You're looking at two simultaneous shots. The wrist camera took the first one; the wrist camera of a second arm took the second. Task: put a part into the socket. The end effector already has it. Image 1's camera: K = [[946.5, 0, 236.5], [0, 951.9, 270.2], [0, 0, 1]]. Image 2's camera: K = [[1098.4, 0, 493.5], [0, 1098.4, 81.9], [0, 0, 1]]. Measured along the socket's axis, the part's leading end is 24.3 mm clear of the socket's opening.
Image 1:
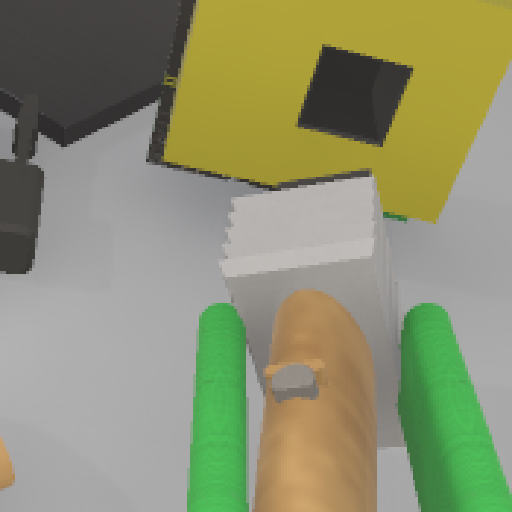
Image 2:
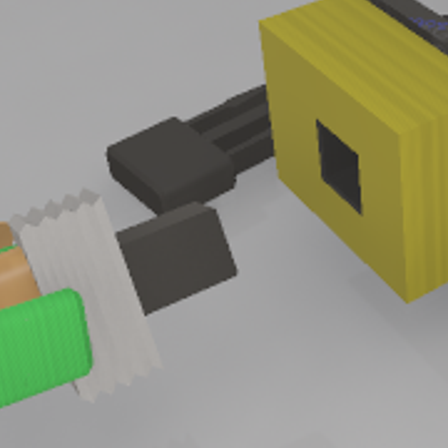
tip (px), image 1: (332, 212)
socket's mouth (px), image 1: (353, 97)
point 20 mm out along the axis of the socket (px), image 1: (363, 165)
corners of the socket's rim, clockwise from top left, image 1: (325, 48), (409, 69), (379, 143), (300, 124)
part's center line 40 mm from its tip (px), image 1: (322, 425)
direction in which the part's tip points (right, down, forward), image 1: [0.11, -0.62, 0.78]
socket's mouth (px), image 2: (339, 167)
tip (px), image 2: (217, 236)
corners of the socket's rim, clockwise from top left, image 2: (317, 121), (356, 155), (360, 213), (323, 178)
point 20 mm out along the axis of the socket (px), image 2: (242, 209)
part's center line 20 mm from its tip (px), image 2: (108, 282)
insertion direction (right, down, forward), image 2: [0.78, -0.34, 0.53]
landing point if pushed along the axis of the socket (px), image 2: (333, 184)
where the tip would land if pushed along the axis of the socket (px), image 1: (325, 125)

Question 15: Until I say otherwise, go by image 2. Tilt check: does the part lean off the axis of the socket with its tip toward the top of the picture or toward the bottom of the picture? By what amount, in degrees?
down, 2°

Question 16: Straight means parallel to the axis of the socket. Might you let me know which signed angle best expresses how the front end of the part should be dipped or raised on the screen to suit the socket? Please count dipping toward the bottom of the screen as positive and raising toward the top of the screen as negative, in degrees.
-2°

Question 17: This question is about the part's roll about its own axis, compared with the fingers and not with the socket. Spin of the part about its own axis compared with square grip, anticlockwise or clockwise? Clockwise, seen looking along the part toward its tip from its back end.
anticlockwise

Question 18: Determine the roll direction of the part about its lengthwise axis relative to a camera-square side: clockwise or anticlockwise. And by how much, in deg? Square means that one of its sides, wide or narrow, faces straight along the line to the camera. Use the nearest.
clockwise, 12°

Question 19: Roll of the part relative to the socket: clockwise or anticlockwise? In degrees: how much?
anticlockwise, 29°

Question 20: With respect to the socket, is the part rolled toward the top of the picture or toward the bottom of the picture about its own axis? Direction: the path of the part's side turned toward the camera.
up

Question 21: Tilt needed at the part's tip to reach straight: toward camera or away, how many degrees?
Away, 4°

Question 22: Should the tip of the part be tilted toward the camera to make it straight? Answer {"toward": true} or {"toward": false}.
{"toward": false}

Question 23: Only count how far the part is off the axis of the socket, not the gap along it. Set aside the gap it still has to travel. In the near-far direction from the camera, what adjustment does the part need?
Move it nearer the camera.
